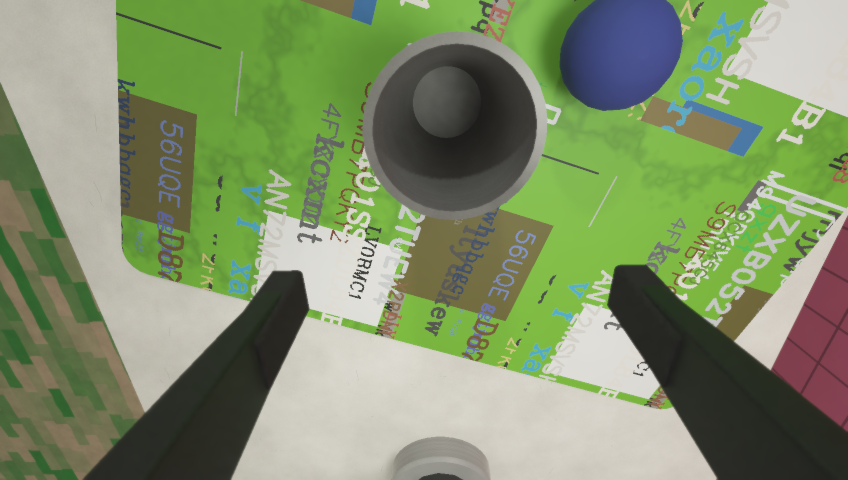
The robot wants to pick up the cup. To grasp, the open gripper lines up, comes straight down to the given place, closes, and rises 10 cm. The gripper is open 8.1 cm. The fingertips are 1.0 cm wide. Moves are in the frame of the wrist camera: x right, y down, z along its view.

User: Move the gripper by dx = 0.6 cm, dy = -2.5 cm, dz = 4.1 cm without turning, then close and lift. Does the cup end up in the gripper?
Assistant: No

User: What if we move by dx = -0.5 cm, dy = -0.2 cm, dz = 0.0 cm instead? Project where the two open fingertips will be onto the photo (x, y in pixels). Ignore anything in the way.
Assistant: (289, 282) and (592, 277)

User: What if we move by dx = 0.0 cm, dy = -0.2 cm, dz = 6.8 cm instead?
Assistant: (352, 266) and (536, 263)
